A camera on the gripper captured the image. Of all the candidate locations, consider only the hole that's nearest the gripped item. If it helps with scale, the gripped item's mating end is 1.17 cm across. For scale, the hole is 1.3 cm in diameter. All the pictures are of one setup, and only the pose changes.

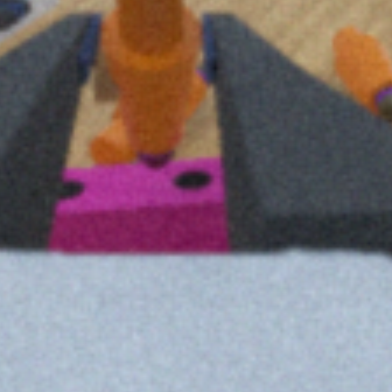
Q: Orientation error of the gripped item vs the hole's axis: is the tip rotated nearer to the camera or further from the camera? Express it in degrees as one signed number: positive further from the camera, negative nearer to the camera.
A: 26
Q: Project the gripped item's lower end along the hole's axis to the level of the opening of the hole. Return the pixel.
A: [159, 192]

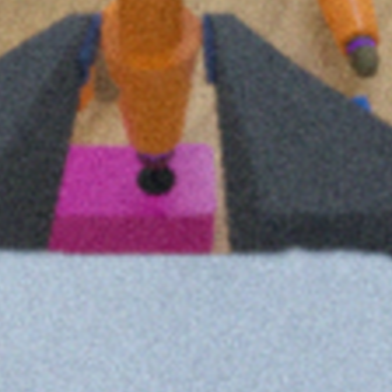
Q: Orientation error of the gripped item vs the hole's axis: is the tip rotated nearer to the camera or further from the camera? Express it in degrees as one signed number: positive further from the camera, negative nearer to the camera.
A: 0
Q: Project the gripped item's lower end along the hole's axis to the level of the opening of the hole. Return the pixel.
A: [156, 179]

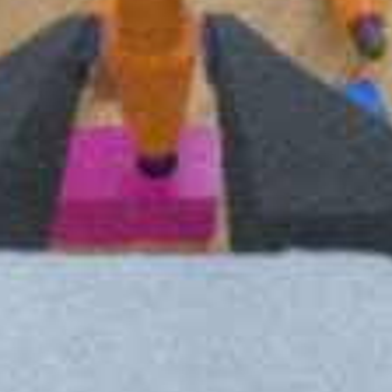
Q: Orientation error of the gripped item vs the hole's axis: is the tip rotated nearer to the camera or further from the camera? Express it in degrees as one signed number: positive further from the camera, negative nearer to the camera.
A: 0
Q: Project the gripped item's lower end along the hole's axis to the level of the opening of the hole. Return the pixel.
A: [155, 161]

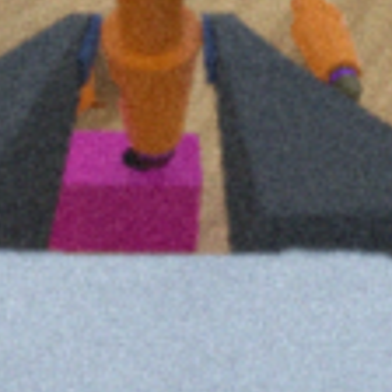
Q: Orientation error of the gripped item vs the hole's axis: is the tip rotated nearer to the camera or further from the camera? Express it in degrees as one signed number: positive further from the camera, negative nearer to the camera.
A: 17
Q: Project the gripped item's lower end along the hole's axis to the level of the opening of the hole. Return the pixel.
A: [155, 165]

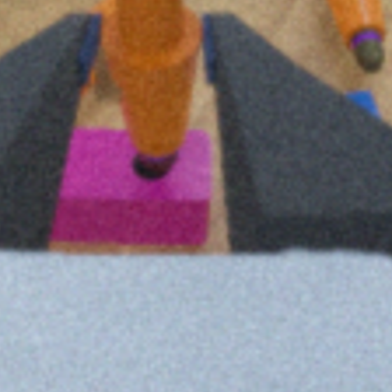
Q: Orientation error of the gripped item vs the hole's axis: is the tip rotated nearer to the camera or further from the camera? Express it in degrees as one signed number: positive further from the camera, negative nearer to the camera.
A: 0
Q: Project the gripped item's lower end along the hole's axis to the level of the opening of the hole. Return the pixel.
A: [159, 173]

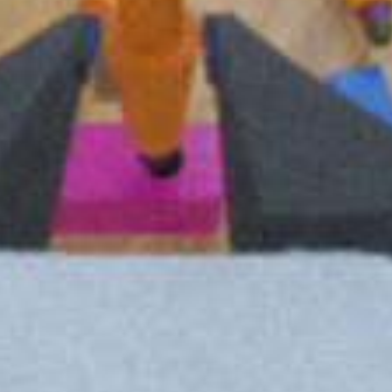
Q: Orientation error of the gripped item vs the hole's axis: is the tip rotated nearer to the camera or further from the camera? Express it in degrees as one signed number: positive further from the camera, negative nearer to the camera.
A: -7
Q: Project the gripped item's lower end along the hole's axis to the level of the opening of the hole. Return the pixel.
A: [155, 164]

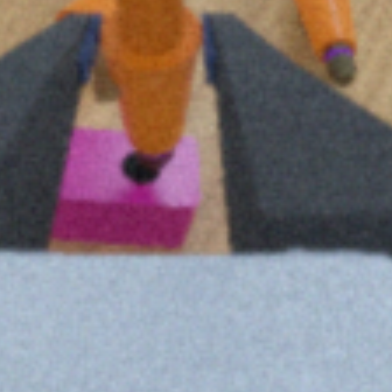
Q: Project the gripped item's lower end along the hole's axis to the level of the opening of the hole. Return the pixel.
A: [152, 174]
